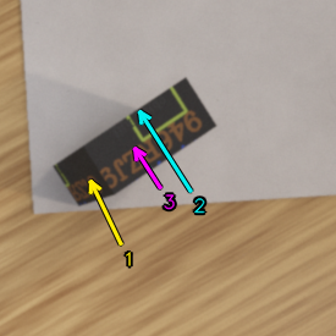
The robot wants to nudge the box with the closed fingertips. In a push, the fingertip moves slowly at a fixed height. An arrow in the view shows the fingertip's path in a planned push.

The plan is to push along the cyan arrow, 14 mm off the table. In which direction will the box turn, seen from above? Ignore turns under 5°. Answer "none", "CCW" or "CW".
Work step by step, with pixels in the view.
The push goes from [190, 190] to [140, 112].
In the view, it goes mostly up.
The center of mass is at [127, 147]. Projected to the push's height, it's at [117, 152].
The push's line passes right of the center of mass.
Pushing up, right of the center of mass, turns it counterclockwise.
Answer: CCW
